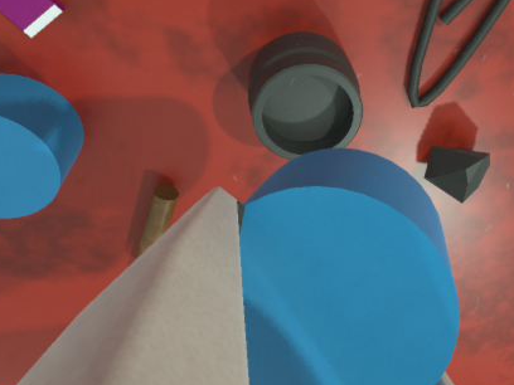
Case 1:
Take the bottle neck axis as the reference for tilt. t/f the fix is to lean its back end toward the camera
false
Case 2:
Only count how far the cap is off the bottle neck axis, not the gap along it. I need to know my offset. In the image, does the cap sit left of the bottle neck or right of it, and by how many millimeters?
Right of it, 2.4 mm
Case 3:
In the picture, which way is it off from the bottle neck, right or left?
right
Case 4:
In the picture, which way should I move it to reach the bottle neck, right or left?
left
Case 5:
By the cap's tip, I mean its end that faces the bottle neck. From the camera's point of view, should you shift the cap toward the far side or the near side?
The far side
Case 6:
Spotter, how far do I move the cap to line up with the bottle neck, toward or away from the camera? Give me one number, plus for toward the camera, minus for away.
-7.4 mm
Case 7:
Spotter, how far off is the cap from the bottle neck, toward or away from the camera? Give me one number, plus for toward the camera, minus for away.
+7.4 mm
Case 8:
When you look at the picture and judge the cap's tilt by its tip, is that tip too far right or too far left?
The tip is too far right.
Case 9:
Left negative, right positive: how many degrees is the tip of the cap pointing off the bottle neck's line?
12°
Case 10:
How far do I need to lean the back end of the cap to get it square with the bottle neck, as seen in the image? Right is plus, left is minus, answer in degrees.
12°
